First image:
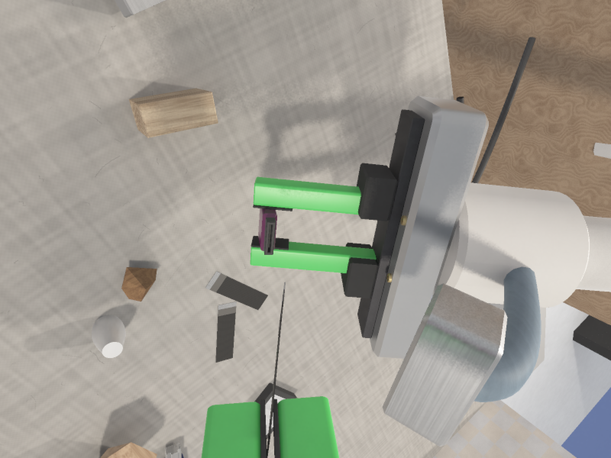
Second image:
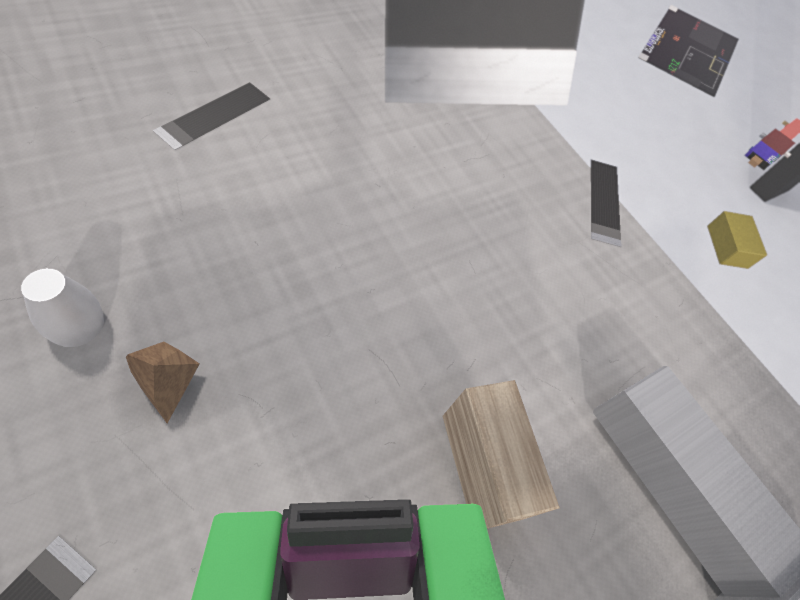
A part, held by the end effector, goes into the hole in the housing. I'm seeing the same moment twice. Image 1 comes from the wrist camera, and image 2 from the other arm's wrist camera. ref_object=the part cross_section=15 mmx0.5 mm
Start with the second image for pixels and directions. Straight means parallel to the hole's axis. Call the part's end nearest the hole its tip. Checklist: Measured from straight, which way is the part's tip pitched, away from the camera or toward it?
The tip is pitched 10.7° toward the camera.
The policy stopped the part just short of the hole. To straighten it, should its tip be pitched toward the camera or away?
Its tip should be pitched away from the camera.
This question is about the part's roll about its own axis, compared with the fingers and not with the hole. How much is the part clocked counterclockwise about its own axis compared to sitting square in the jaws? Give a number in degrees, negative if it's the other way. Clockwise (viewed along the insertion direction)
-5.9
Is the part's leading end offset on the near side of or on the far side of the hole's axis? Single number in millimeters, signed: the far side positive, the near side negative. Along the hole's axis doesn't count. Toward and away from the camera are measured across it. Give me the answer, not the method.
+3.7
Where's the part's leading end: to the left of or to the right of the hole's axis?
Right
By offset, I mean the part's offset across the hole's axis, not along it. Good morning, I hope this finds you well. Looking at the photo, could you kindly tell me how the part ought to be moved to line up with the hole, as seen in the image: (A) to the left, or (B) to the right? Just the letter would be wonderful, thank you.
A
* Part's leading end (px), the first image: [282, 299]
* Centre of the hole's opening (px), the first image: [270, 239]
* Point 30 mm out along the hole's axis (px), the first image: [277, 272]
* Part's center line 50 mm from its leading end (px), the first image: [269, 435]
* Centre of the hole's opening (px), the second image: [350, 514]
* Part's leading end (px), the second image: [476, 103]
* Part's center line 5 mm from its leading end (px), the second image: [482, 34]
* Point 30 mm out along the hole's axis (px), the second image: [351, 385]
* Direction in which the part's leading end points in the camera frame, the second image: [-0.02, 0.88, 0.48]
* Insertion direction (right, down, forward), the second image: [-0.06, 0.77, 0.64]
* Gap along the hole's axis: 61.9 mm
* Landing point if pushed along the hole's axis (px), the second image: [414, 496]
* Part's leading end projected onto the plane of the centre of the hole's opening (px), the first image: [266, 220]
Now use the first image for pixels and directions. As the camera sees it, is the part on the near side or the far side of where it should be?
the near side
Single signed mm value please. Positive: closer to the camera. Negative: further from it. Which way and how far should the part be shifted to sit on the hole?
-10.4
